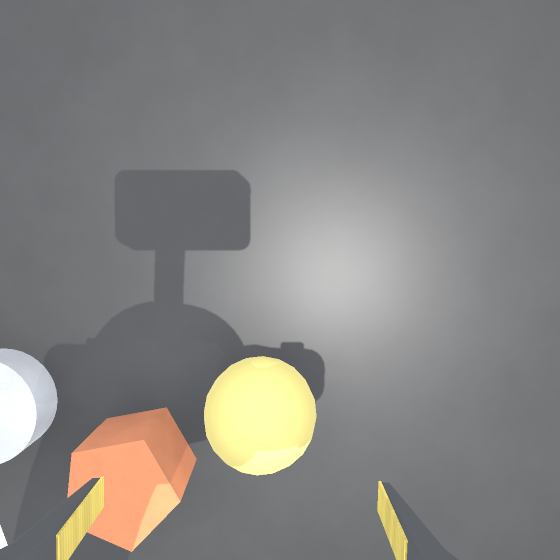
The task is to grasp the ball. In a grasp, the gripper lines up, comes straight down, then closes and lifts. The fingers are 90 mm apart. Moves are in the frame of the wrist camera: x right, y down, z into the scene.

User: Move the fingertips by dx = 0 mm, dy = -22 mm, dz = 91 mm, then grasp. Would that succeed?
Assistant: No.

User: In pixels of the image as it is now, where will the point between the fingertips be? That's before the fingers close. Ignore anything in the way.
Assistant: (256, 365)

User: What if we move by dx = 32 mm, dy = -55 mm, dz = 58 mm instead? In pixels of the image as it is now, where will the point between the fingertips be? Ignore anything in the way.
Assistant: (321, 311)

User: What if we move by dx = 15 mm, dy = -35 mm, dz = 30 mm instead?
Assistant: (284, 368)
